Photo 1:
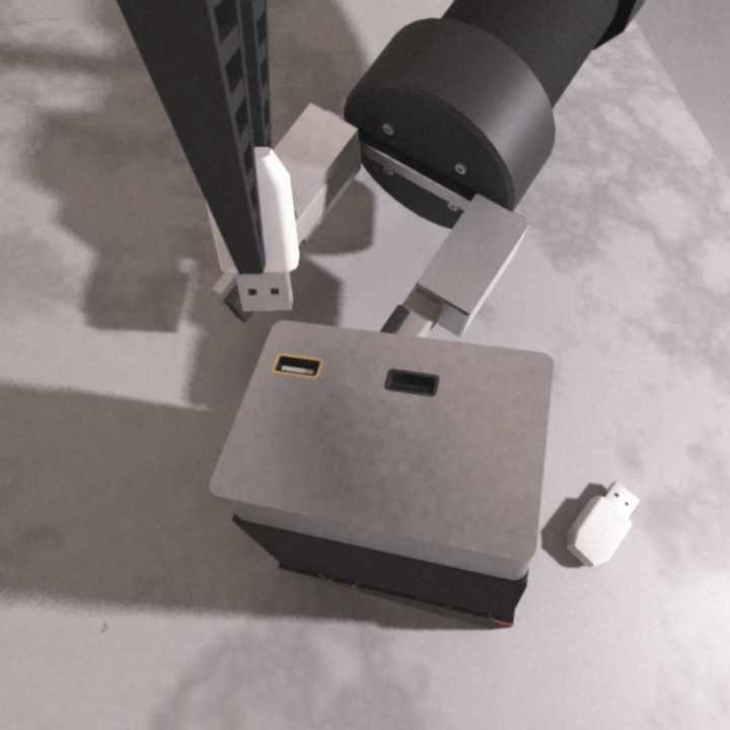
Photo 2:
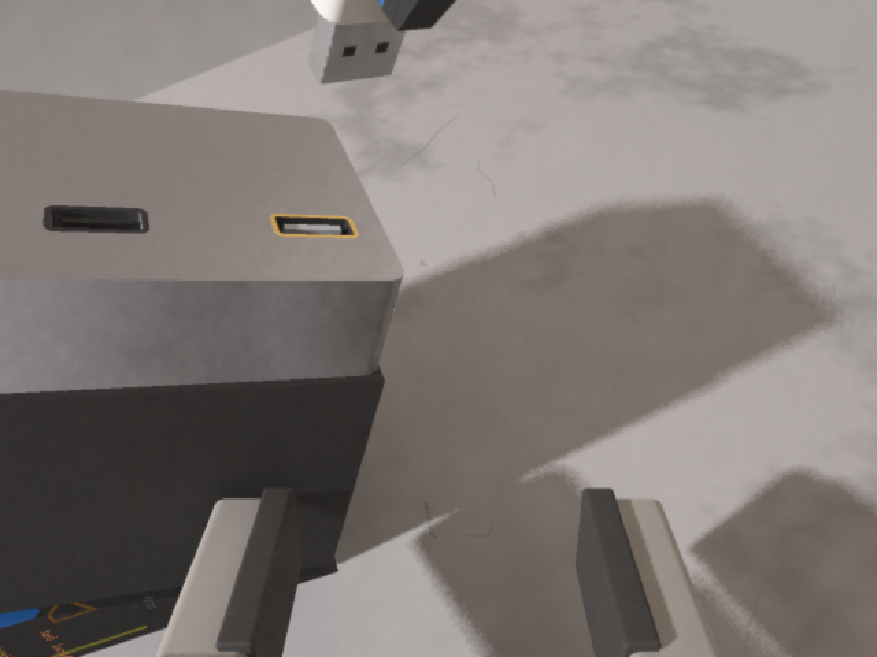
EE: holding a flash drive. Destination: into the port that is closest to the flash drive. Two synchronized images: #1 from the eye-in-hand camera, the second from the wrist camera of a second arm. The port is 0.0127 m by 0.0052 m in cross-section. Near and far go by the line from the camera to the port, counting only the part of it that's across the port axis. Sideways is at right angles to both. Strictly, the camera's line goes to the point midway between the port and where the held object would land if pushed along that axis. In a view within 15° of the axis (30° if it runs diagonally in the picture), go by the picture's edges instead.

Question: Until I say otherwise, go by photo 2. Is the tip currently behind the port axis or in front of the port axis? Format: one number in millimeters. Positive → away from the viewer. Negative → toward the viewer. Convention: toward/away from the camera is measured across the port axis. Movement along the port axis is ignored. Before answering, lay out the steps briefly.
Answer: Photo 2: tip at (349, 70), port at (314, 226)
Photo 1: tip at (268, 306), port at (297, 365)
Let g be the gap along the axis, d the offset away from photo 2's camera, and s the offset to the right in photo 2
s ≈ 0.9 mm
In photo 2 it looks 23.3 mm out along the axis: 0.85 g + 0.53 d = 23.3
In photo 1 it looks -0.5 mm across the axis (right is positive): -0.83 d - 0.55 s = -0.5
Solving: g = 27.4 mm, d = 0.0 mm
Answer: 0.0

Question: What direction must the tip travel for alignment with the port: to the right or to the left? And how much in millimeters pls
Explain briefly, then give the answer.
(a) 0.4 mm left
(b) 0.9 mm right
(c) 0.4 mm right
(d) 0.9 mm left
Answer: Tip at (349, 70), port at (314, 226)
Gap along the axis ≈ 27.4 mm
Pushed straight in, it lands at (319, 227)
Its miss has a component of 5.2 px to the right
Scale that way ≈ 6.08 px/mm
Offset = 5.2 / 6.08 = 0.9 mm
Answer: d

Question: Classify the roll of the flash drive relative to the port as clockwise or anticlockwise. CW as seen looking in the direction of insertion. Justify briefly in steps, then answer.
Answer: Across its tip, its midline runs from (312, 75) to (384, 66)
Matched to the port, that would run from (309, 66) to (388, 73)
So it's rolled about 16° anticlockwise
Answer: anticlockwise

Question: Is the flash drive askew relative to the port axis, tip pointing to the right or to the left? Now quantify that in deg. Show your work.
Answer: Tip at (349, 70)
10 mm back along its center line: (365, 12)
If it were straight, that would be at (362, 1)
The difference has a component of 5.0 px to the right
At about 7.38 px/mm, that's 5.0 / 7.38 = 0.7 mm
Its rear end leans asin(0.7 / 10) = 4° that way, so its tip points to the left
Answer: 4 degrees left

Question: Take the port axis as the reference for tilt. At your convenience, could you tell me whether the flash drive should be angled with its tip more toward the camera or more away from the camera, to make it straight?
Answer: Toward

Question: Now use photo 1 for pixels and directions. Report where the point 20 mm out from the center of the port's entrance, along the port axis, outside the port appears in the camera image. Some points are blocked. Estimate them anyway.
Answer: (278, 324)

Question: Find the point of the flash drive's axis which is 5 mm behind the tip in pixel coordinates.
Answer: (265, 288)

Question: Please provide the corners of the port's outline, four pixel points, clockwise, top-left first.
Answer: (279, 355), (321, 361), (315, 376), (274, 370)

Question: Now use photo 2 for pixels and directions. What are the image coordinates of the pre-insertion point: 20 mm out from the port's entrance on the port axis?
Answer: (335, 115)

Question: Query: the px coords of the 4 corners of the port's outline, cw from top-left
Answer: (273, 216), (347, 218), (355, 235), (279, 233)

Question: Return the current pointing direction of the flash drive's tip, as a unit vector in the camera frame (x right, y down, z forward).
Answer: [-0.31, 0.53, 0.79]

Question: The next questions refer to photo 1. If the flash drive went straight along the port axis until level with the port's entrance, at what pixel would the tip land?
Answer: (295, 364)

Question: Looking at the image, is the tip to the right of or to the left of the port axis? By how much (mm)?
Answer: 0.5 mm left

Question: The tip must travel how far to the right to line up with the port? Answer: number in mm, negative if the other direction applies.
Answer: 0.5

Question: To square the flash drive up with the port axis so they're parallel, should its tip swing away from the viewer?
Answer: yes

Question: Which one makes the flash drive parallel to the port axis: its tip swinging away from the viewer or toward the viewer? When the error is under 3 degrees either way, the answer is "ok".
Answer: away

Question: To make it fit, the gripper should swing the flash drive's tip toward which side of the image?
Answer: Right

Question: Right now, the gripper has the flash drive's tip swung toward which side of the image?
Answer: Left
